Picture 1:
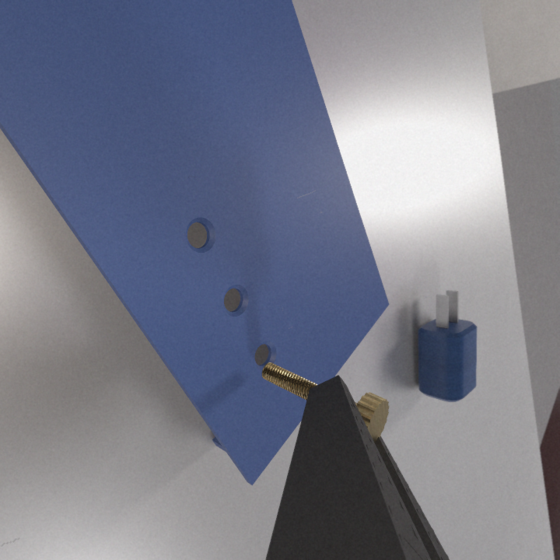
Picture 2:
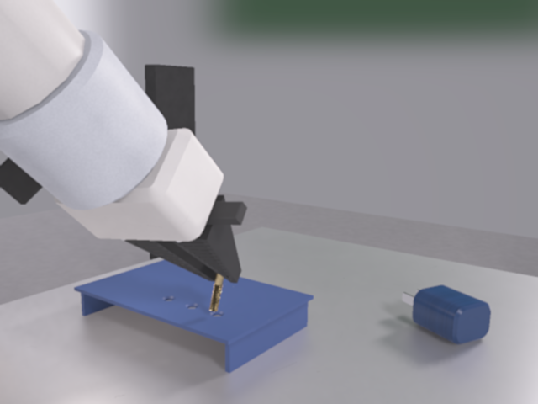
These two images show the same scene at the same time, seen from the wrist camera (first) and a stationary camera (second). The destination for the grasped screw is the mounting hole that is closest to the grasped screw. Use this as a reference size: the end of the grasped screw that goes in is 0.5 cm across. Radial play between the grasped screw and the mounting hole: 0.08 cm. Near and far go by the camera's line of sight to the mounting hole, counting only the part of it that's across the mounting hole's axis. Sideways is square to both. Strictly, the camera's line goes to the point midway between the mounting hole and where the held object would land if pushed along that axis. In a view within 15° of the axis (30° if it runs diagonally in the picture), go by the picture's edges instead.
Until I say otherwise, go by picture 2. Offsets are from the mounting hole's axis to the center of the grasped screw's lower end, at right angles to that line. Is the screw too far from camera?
No
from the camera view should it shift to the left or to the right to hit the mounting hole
to the right
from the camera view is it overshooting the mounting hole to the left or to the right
to the left
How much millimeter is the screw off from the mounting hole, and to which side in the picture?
2.1 mm to the left
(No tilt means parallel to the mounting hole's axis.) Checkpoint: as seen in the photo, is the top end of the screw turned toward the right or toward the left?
right
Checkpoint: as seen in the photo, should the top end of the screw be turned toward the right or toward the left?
left
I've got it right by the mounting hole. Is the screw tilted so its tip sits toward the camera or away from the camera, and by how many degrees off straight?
Tip away from the camera, 7.6°
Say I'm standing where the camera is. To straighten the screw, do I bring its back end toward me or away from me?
Away
